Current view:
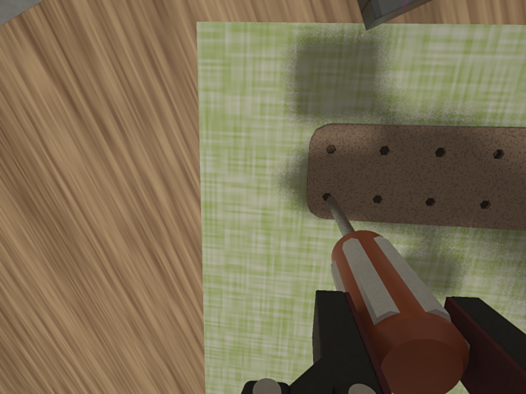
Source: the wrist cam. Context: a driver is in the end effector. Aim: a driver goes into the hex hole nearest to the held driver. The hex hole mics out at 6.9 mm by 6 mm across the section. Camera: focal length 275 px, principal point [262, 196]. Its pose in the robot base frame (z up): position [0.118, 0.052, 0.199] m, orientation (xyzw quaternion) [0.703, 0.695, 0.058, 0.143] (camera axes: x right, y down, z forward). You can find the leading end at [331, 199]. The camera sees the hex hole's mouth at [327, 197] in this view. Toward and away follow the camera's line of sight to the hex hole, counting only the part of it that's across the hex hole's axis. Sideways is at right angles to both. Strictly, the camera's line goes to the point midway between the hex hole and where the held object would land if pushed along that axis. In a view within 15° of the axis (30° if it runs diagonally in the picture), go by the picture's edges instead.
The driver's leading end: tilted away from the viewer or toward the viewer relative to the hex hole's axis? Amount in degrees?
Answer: 1 degree toward

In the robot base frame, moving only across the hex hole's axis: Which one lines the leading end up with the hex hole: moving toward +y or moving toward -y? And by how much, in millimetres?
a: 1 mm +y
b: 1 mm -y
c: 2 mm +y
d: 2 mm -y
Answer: d

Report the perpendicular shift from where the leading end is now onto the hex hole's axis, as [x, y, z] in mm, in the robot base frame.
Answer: [0.2, -1.9, 0.0]

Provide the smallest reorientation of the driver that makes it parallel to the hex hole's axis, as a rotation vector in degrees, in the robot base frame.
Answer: [2, 0, 0]

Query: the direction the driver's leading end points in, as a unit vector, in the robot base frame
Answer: [0.00, -0.04, -1.00]

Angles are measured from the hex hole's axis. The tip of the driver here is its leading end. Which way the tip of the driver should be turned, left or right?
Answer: It should be turned to the right.

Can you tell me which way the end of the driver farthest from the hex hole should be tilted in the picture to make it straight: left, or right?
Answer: Left

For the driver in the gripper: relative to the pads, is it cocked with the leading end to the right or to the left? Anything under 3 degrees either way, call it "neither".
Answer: neither

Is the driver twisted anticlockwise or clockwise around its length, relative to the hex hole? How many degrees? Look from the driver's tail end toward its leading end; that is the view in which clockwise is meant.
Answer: Hard to tell from this view: somewhere between 4 degrees clockwise and 24 degrees anticlockwise. I'd look again from closer, or from another side.
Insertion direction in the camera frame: [0.12, -0.28, 0.95]
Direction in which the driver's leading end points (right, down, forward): [0.08, -0.28, 0.96]
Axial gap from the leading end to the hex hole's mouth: 7 mm
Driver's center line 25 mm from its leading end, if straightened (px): [336, 212]
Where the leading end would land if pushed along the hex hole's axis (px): [329, 196]
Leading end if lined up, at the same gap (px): [328, 200]
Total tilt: 2 degrees
